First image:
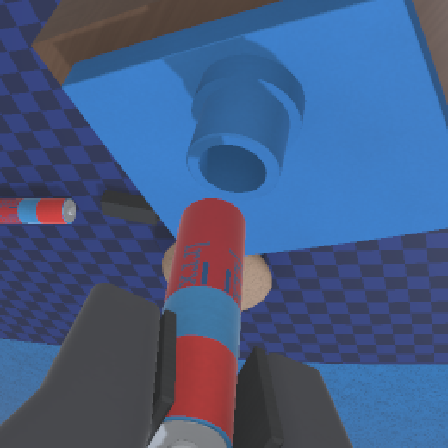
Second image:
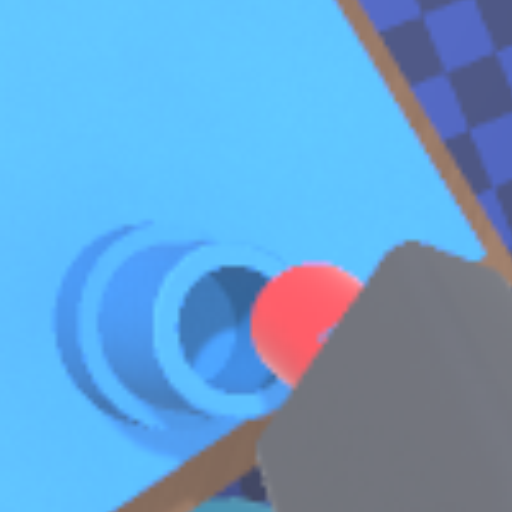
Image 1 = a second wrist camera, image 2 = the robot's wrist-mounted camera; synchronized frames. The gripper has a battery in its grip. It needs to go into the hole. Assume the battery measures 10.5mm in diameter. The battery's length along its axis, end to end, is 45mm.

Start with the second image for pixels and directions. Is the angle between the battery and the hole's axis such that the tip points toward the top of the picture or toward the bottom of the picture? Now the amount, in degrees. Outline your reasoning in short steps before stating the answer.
Tip at (309, 320)
10 mm back along its center line: (359, 362)
If it were straight, that would be at (375, 323)
The difference has a component of 40.0 px toward the bottom of the picture
At about 12.67 px/mm, that's 40.0 / 12.67 = 3.2 mm
Its tail end leans asin(3.2 / 10) = 19° that way, so its tip points toward the top of the picture
Answer: 19 deg up
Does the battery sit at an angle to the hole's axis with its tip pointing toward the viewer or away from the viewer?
away
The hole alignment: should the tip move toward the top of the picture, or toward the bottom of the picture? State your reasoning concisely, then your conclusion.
Tip at (309, 320), hole at (237, 330)
Gap along the axis ≈ 11.3 mm
Pushed straight in, it lands at (244, 317)
Its miss has a component of 13.3 px toward the top of the picture
Scale that way ≈ 11.04 px/mm
Offset = 13.3 / 11.04 = 1.2 mm
Answer: down
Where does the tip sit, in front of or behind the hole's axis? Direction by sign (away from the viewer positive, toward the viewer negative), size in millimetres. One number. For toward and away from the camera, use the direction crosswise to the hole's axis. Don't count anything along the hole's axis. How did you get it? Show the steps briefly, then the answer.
The second image: tip at (309, 320), hole at (237, 330)
The first image: tip at (212, 224), hole at (232, 169)
Let g be the gap along the axis, d the offset away from the second image's camera, and s the offset downward in the second image
s ≈ -1.2 mm
In the second image it looks 5.9 mm out along the axis: 0.46 g + 0.89 d + 0.01 s = 5.9
In the first image it looks 9.3 mm out along the axis: 0.75 g + 0.02 d - 0.66 s = 9.3
Solving: g = 11.3 mm, d = 0.8 mm
Answer: 0.8
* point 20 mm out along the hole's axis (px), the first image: (205, 265)
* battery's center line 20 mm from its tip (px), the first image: (202, 307)
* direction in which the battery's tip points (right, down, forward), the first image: [0.11, -0.45, 0.88]
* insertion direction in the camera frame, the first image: [0.25, -0.69, 0.68]
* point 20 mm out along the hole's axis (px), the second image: (358, 338)
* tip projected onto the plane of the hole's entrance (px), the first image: (227, 173)
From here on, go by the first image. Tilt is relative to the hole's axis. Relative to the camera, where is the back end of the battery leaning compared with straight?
Toward the camera
